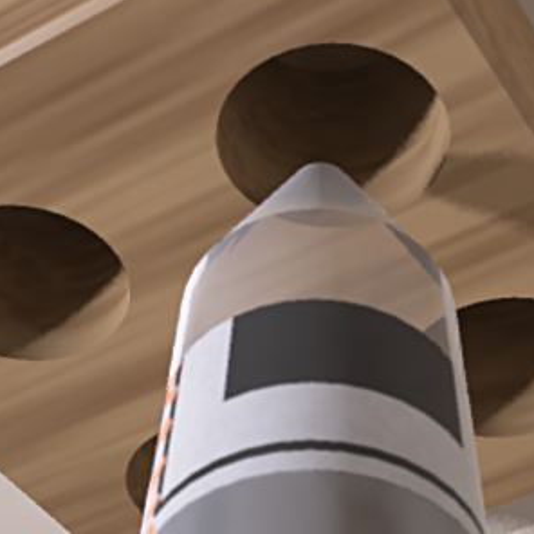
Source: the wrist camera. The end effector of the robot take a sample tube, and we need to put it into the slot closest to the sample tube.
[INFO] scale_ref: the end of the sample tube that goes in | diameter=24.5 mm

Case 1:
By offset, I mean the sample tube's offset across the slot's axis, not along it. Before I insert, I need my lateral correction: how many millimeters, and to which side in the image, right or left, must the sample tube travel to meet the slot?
1.4 mm, right
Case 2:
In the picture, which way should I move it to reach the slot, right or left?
right
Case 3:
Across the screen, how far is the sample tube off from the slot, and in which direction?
1.4 mm to the left
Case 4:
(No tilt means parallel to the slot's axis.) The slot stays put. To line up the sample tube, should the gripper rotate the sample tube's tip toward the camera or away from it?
Rotate the tip 8° toward the camera.
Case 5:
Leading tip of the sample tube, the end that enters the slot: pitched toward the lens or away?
Away
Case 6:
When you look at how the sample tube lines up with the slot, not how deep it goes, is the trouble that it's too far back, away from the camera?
Yes
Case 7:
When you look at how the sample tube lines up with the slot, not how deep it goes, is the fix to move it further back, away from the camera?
No
